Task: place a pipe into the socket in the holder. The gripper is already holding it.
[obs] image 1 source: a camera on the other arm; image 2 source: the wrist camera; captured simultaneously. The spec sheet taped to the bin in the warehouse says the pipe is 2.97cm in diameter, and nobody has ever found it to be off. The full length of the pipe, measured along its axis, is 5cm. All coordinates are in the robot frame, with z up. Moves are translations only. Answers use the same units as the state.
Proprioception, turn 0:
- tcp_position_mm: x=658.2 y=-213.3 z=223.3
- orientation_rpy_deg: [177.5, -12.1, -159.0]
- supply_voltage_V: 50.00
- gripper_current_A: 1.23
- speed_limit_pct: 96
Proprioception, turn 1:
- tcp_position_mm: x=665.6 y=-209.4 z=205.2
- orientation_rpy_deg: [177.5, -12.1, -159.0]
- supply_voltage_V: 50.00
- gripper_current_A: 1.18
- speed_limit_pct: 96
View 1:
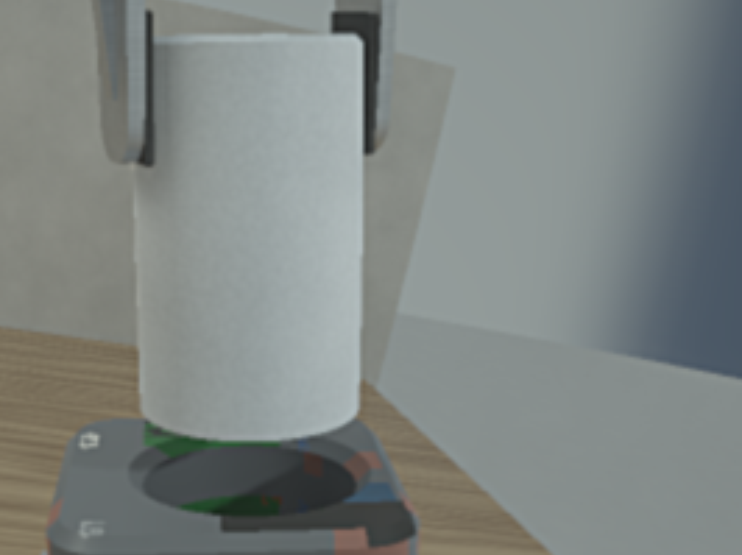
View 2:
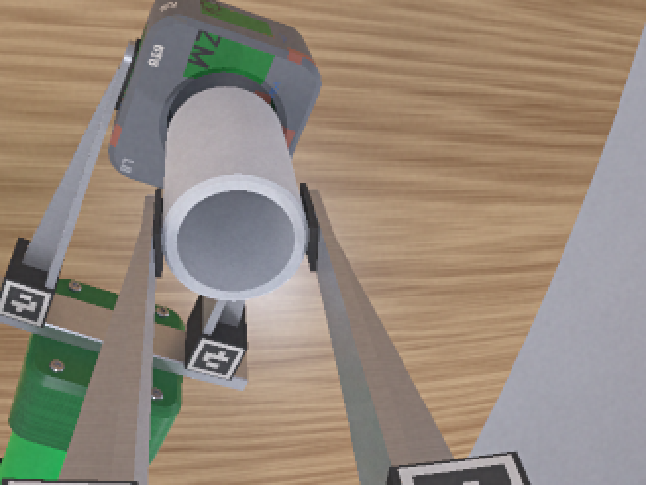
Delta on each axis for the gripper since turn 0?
x=7.4 y=3.9 z=-18.1
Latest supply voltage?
50.00 V
